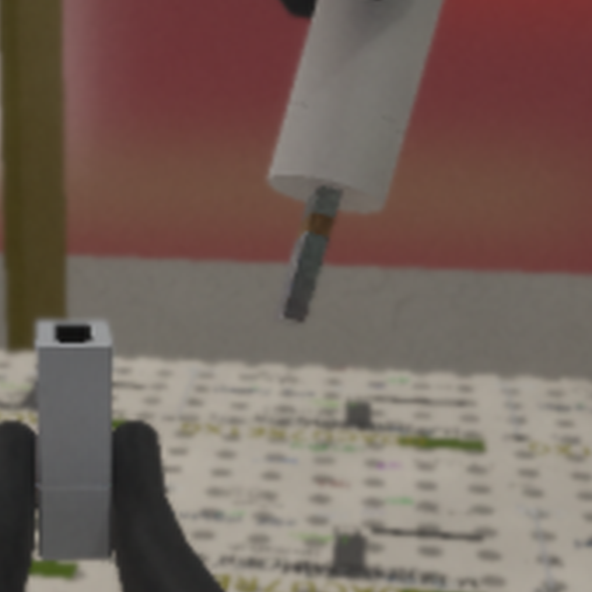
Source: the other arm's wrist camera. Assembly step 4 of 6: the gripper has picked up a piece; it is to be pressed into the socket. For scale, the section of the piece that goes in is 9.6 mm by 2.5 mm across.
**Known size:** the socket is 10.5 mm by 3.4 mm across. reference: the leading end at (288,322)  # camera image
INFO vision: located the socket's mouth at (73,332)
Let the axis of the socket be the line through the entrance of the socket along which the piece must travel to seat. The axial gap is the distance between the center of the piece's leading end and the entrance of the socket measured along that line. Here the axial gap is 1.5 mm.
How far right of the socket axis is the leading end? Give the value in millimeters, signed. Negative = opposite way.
23

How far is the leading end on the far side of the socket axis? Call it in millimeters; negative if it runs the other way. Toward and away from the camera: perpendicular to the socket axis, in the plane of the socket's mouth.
-1

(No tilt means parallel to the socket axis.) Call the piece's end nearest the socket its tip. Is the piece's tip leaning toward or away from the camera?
It's leaning toward the camera.

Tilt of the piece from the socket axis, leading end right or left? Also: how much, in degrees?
left, 15 degrees

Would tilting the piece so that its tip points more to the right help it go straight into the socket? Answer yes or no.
yes
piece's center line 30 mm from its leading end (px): (365,49)
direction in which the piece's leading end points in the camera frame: [-0.26, 0.96, 0.07]
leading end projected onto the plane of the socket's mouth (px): (288,336)
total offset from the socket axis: 23 mm
